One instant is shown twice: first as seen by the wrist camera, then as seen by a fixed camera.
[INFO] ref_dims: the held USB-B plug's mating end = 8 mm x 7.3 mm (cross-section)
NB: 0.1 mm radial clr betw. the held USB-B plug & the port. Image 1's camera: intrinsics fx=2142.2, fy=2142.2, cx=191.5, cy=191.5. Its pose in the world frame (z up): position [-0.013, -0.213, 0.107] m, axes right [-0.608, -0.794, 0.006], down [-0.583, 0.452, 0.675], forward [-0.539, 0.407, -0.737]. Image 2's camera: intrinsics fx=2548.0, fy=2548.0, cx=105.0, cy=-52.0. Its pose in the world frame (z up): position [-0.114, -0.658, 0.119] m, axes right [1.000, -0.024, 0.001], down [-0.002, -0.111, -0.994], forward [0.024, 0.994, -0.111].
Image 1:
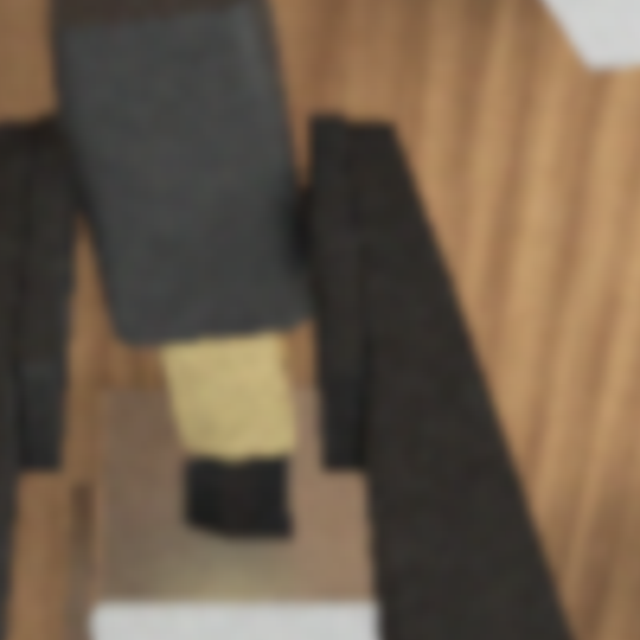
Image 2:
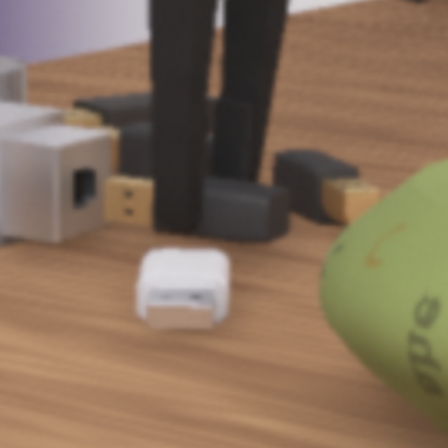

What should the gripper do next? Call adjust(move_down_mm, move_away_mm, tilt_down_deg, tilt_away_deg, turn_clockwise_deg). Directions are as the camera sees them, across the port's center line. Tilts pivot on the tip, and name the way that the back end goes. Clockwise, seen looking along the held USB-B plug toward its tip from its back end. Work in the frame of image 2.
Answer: adjust(-1.1, -0.2, 2, -9, 0)
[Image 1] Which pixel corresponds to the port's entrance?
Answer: (236, 492)
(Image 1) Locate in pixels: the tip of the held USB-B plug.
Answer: (239, 413)
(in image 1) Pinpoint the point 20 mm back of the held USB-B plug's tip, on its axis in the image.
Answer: (194, 194)
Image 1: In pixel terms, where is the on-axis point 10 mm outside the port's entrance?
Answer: (238, 393)
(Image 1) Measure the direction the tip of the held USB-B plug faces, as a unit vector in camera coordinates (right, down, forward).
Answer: [0.15, 0.73, 0.66]
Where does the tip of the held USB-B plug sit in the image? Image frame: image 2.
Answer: (111, 196)
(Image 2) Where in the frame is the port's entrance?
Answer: (84, 187)
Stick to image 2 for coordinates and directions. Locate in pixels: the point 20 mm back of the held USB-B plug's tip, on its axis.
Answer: (200, 207)
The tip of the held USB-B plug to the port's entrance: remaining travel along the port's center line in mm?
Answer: 6.8 mm
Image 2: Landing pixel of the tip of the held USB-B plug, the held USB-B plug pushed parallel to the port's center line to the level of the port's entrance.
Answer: (84, 192)
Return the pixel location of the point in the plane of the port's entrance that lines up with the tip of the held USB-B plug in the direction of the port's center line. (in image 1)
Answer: (237, 479)
